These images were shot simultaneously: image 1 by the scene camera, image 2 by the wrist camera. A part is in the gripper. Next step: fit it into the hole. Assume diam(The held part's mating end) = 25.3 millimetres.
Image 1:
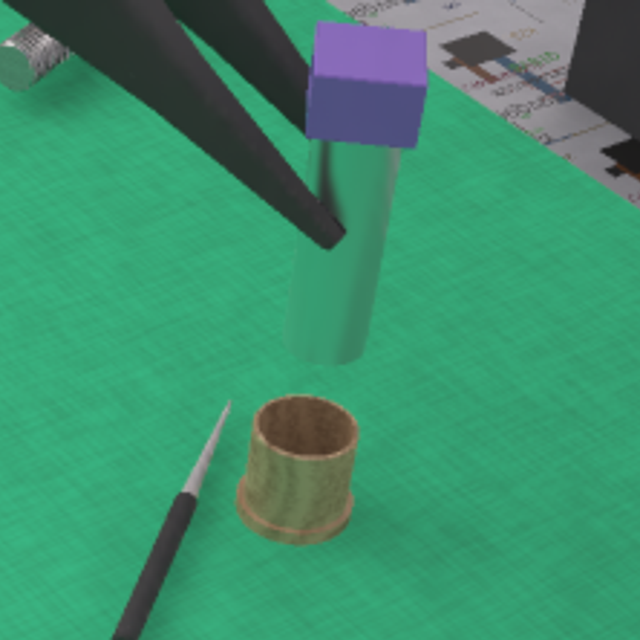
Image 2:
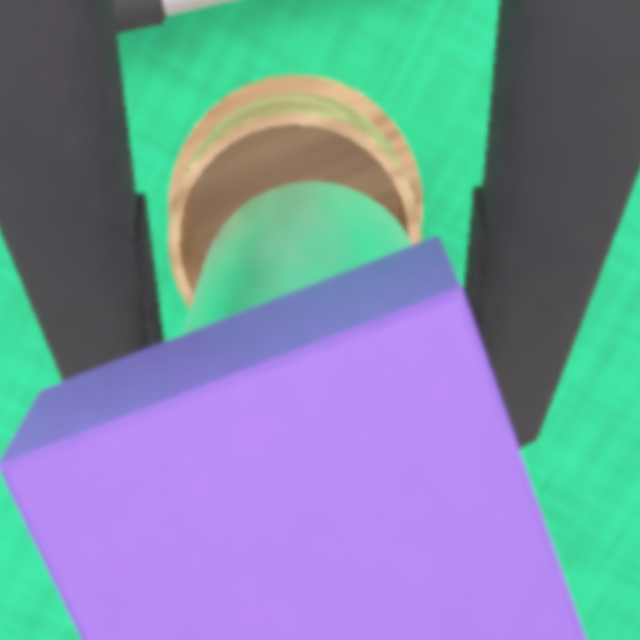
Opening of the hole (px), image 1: [306, 426]
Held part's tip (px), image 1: [324, 340]
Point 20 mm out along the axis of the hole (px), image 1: [315, 371]
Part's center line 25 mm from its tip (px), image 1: [336, 267]
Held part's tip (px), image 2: [311, 295]
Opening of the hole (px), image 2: [294, 242]
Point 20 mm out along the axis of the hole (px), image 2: [293, 273]
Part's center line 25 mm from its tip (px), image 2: [311, 347]
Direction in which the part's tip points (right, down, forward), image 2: [0.02, -0.39, 0.92]
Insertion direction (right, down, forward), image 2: [0.01, -0.39, 0.92]
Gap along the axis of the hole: 30 mm
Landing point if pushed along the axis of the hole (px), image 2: [310, 247]
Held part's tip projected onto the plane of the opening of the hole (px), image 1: [310, 423]

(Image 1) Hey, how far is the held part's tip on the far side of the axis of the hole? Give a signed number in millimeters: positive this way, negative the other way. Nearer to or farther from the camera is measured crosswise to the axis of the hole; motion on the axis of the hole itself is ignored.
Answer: 2

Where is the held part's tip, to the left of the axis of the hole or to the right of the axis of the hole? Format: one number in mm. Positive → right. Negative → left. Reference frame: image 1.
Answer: 1

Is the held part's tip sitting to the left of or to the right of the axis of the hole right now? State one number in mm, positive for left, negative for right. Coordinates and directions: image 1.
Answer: -1

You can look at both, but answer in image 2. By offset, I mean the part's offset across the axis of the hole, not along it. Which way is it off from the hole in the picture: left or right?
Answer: Right

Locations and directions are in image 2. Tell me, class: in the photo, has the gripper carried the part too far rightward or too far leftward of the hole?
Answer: It has carried it too far rightward.

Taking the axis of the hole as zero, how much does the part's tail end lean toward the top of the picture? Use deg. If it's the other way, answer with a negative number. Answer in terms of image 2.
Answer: 0.0
